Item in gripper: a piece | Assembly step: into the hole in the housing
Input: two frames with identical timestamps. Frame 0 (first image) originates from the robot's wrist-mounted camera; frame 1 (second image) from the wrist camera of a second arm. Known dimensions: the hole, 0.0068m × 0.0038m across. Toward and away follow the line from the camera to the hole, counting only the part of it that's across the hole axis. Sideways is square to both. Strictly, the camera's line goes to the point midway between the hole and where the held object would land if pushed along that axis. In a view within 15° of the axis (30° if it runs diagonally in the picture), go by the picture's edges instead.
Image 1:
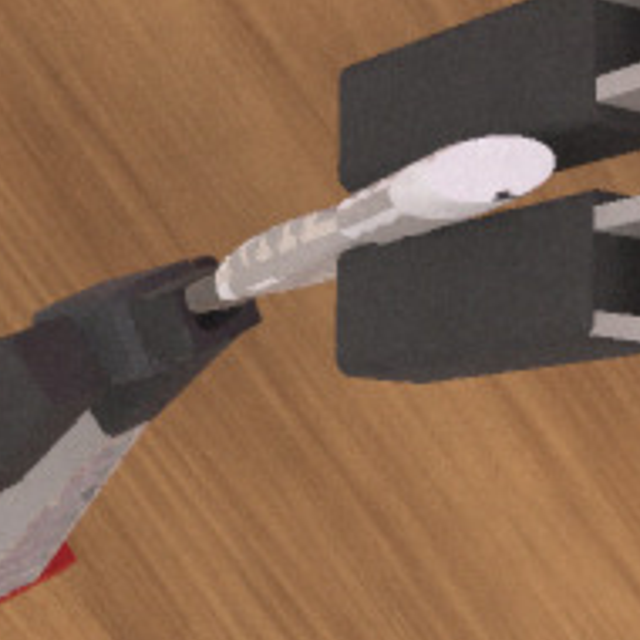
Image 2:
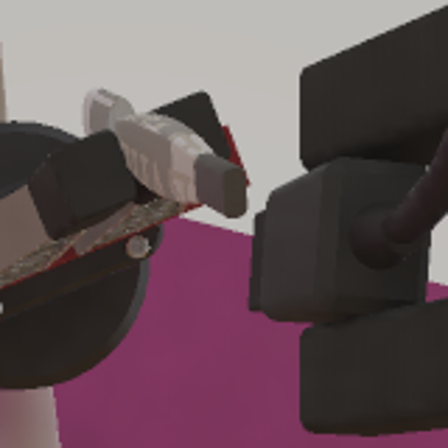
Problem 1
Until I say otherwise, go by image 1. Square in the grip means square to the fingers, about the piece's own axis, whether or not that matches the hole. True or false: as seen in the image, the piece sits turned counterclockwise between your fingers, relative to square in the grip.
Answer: True
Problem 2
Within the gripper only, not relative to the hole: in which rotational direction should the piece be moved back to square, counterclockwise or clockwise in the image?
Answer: Clockwise
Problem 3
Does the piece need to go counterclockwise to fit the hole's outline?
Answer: Yes
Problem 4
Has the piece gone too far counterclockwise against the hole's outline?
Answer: No
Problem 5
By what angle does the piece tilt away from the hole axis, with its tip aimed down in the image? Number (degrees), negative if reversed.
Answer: 3.6
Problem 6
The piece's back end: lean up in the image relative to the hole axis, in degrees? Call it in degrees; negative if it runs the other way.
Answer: 3.6
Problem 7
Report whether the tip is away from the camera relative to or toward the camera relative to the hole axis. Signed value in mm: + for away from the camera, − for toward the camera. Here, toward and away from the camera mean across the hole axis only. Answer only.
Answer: -9
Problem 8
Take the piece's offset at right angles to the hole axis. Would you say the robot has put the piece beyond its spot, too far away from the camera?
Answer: No
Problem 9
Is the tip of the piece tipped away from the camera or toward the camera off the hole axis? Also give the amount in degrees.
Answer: away, 17.6°
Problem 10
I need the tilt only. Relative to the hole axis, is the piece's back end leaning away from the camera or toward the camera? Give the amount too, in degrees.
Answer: toward, 17.6°
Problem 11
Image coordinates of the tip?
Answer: (212, 295)
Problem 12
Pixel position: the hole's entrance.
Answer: (219, 306)
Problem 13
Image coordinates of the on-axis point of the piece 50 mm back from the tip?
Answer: (409, 206)
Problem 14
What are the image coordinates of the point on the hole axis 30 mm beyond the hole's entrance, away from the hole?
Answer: (398, 267)
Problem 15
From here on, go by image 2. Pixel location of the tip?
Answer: (235, 193)
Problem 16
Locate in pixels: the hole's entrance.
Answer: (284, 265)
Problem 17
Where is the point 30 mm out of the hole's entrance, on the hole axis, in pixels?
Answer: (217, 285)
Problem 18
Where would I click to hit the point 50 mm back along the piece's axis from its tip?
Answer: (120, 133)
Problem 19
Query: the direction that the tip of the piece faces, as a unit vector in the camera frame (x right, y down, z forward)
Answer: [0.27, 0.39, -0.88]
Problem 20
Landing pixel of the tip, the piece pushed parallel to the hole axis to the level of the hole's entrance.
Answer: (263, 178)
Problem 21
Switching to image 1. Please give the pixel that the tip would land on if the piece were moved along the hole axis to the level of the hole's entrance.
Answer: (148, 310)
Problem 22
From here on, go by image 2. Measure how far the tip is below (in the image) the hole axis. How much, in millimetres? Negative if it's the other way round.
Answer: -9
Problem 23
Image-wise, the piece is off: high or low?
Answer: High
